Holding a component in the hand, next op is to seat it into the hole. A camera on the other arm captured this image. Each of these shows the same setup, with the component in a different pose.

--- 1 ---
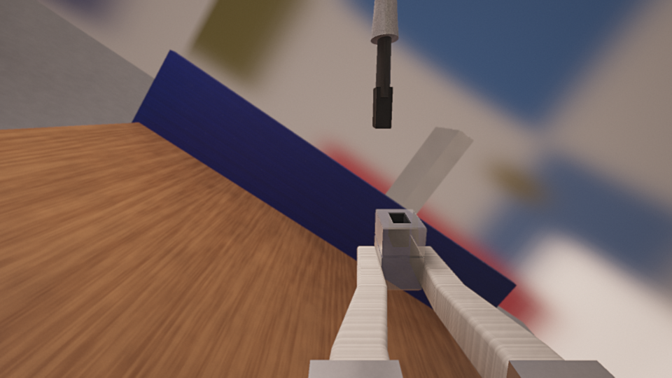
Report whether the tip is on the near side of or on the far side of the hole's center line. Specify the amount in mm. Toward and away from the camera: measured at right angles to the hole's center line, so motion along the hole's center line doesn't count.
6.9 mm to the near side
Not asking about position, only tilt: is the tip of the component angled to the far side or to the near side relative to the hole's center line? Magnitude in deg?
0 degrees
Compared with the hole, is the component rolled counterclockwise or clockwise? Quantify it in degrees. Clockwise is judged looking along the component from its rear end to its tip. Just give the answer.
0 degrees
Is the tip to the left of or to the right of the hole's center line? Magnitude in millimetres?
7.3 mm left
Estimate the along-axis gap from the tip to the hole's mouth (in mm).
32.2

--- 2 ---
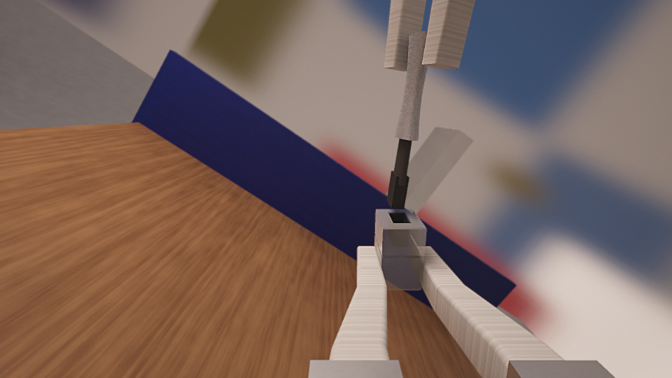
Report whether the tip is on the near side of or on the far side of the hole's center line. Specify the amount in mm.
7.8 mm to the far side
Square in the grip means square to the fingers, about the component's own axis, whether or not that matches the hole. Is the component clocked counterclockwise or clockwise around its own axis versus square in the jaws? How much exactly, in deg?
24 degrees clockwise
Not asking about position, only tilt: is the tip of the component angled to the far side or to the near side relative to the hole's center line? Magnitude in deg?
1 degree to the near side
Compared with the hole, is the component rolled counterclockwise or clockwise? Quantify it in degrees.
1 degree counterclockwise
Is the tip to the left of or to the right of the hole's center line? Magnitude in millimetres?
1.8 mm left
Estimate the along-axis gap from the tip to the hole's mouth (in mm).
2.2

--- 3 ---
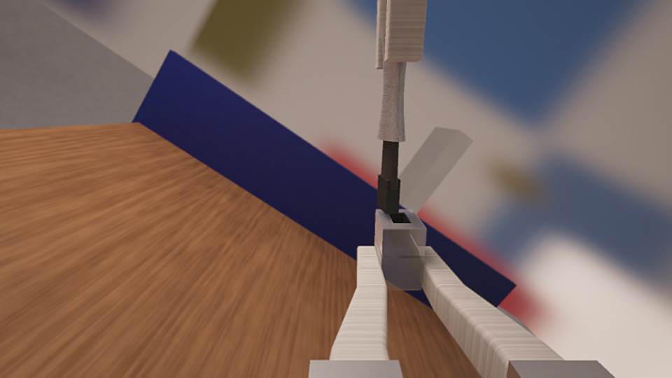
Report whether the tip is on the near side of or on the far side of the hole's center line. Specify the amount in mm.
1.5 mm to the far side
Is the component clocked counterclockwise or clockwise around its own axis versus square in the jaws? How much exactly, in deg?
12 degrees counterclockwise
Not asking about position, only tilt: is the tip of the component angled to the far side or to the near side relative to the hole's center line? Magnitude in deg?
0 degrees
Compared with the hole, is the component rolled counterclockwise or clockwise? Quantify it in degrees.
12 degrees counterclockwise
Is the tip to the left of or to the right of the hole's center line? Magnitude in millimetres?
4.4 mm left
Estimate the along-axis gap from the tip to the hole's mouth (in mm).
2.3

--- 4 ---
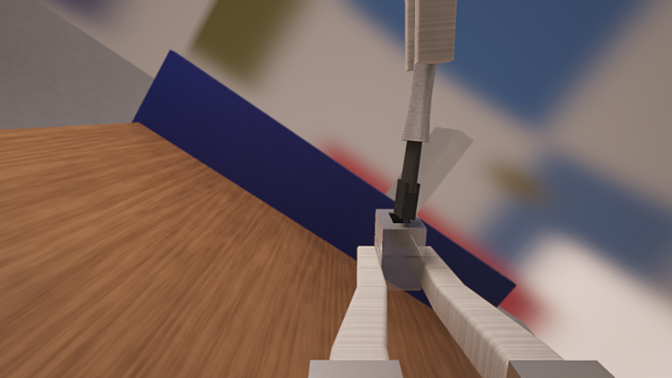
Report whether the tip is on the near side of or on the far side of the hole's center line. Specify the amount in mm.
4.5 mm to the near side
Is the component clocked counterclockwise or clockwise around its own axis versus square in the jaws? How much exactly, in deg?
9 degrees counterclockwise
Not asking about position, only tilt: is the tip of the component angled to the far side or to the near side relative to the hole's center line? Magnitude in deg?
7 degrees to the near side
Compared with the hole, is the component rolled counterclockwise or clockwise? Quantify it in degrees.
5 degrees counterclockwise
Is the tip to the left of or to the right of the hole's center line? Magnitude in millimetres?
1.5 mm right
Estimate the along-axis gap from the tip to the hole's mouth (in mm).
2.3

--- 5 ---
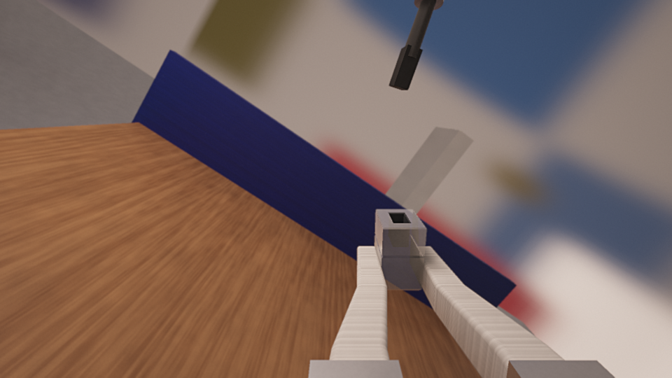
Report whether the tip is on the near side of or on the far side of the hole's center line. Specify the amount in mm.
0.6 mm to the near side
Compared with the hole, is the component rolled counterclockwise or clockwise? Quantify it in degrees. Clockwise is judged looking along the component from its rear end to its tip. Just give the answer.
1 degree counterclockwise
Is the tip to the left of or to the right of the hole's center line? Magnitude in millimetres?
2.7 mm left
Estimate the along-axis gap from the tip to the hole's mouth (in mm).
44.5

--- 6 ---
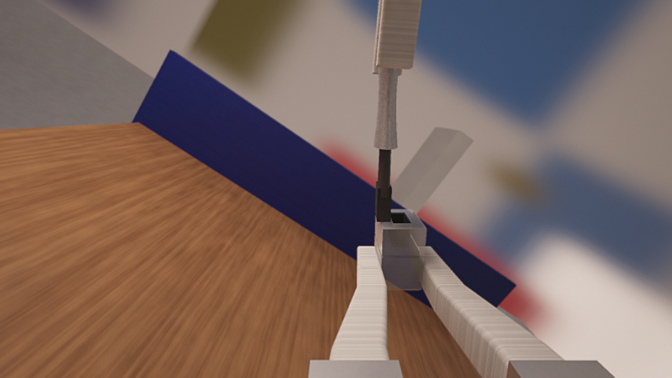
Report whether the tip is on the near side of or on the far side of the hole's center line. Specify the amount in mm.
1.1 mm to the near side
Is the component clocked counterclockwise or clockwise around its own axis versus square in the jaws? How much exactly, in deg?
0 degrees
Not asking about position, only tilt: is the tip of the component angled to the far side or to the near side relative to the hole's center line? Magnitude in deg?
0 degrees
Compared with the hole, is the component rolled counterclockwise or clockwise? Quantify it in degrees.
4 degrees clockwise
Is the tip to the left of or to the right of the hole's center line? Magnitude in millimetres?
6.0 mm left
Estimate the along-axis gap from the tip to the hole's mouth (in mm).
0.2

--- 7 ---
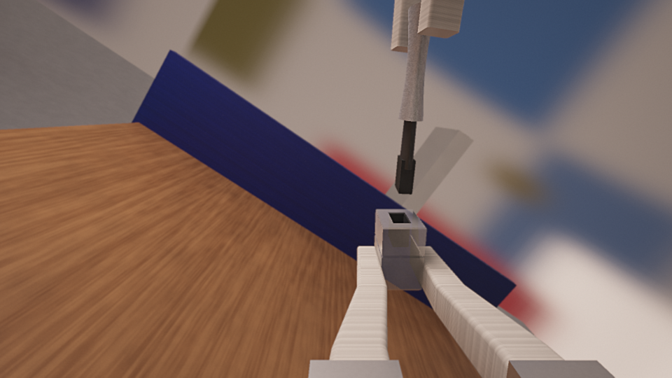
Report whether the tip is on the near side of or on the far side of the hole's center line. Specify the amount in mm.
4.9 mm to the far side
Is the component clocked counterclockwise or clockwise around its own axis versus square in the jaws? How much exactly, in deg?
13 degrees clockwise
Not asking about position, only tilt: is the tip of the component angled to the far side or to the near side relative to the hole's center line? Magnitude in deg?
2 degrees to the far side
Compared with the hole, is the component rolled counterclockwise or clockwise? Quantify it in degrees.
2 degrees clockwise
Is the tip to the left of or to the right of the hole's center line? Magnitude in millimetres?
0.8 mm right
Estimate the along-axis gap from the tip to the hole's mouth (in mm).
8.9

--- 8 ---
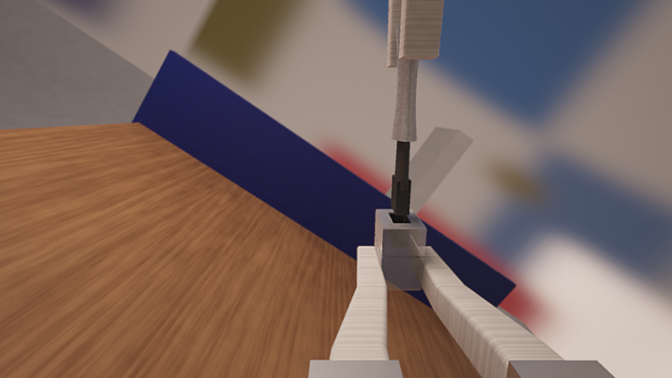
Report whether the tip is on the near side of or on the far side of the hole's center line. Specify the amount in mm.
0.0 mm
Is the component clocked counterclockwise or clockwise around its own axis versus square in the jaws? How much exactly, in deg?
0 degrees
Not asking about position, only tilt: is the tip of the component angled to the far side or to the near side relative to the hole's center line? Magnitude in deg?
0 degrees
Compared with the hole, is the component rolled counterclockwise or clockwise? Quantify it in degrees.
0 degrees
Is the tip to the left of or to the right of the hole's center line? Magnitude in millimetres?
0.0 mm
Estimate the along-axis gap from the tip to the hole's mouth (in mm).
2.6
